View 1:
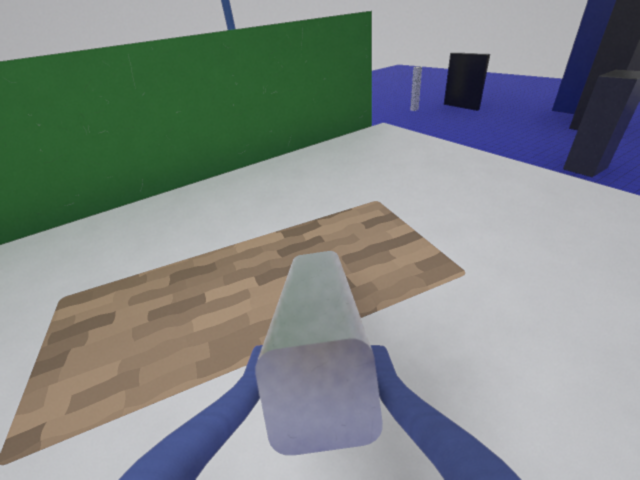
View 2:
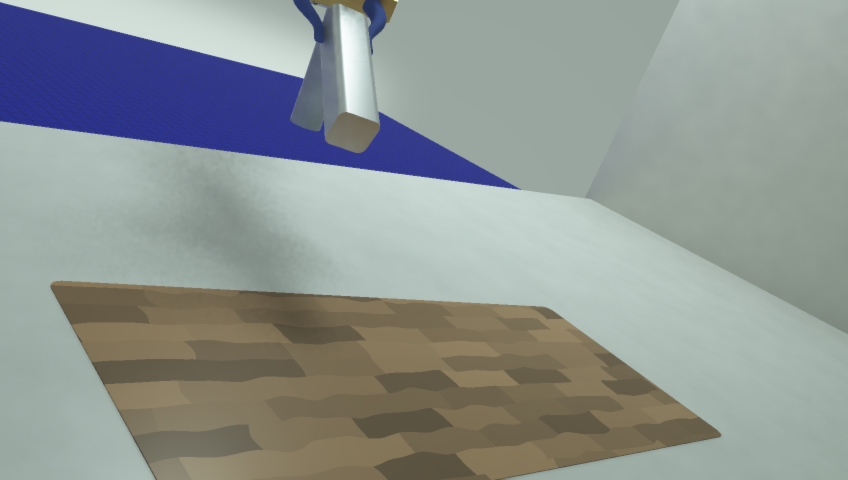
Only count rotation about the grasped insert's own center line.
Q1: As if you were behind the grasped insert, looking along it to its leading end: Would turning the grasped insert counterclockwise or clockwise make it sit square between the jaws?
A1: Clockwise

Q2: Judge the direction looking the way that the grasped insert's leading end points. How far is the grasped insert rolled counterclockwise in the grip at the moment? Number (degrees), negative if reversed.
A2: 8
